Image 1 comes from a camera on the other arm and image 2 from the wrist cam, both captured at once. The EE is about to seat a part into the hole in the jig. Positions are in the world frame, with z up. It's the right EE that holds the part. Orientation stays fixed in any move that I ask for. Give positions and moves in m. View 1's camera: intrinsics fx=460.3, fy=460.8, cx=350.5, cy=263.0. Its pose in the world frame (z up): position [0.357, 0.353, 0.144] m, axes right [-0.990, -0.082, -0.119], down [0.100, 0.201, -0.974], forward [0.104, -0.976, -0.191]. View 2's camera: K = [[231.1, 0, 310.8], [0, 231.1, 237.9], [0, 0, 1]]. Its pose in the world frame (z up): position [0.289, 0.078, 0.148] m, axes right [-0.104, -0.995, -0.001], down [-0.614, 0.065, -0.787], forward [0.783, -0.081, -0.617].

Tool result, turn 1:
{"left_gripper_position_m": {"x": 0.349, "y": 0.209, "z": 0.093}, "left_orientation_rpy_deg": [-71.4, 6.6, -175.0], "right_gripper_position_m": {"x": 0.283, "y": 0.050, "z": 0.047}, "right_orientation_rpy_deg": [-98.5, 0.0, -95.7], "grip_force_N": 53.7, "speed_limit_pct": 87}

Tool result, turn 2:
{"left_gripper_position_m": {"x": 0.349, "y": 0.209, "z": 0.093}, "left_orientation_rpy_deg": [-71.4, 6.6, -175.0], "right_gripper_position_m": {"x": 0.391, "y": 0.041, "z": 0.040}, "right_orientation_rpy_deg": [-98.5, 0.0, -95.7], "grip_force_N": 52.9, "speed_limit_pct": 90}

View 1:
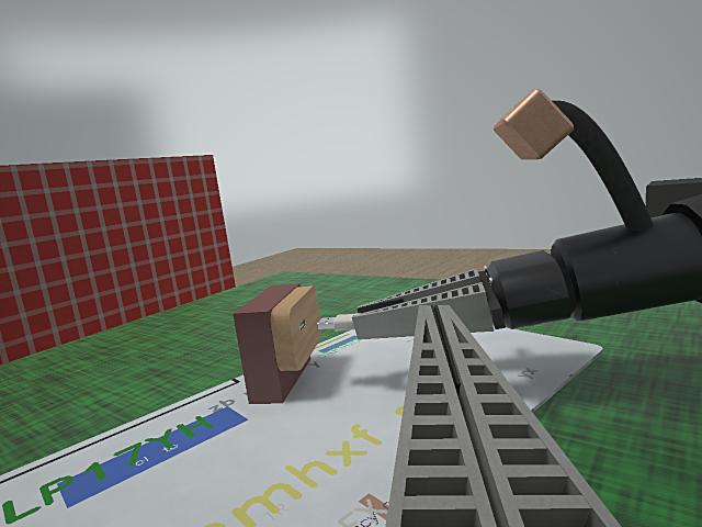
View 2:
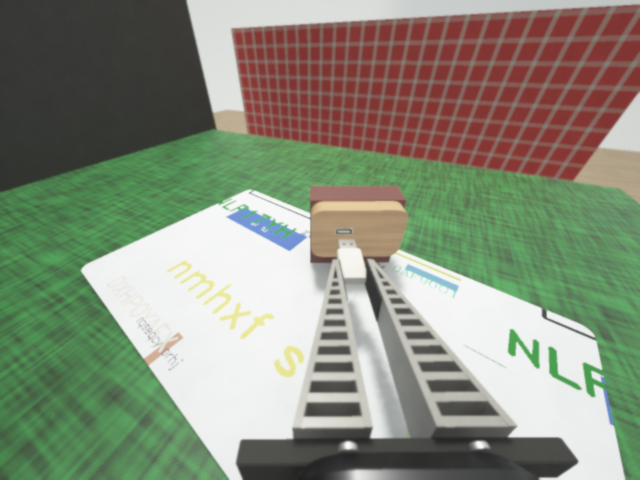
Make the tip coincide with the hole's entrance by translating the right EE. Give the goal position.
{"x": 0.404, "y": 0.040, "z": 0.040}

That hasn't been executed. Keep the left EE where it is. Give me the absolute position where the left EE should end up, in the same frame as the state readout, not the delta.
{"x": 0.349, "y": 0.209, "z": 0.093}
